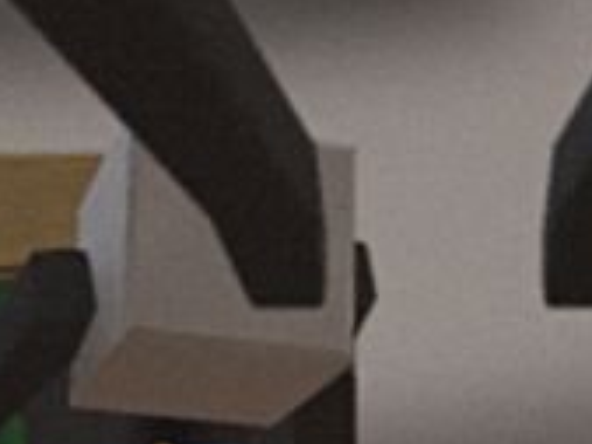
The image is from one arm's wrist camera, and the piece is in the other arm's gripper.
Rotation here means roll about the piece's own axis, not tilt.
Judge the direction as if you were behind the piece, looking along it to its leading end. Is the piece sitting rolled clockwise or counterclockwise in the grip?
Counterclockwise
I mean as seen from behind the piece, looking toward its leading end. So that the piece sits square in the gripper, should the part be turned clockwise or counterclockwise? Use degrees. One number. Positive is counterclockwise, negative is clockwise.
-10
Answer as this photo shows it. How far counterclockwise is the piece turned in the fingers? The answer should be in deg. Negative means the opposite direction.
-10
